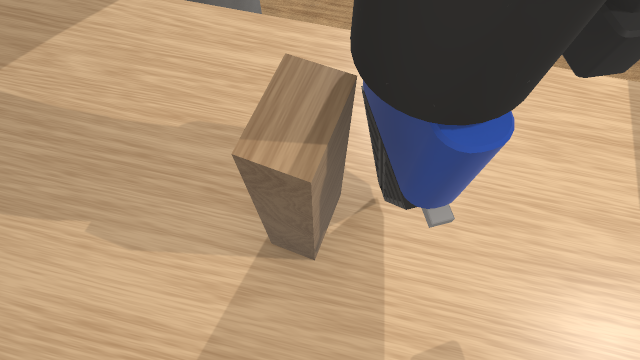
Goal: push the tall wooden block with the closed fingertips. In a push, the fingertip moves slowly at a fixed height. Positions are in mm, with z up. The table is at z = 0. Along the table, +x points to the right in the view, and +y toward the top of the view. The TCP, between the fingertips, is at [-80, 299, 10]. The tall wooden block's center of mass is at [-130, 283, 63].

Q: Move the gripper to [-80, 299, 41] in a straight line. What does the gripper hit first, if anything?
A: Nothing
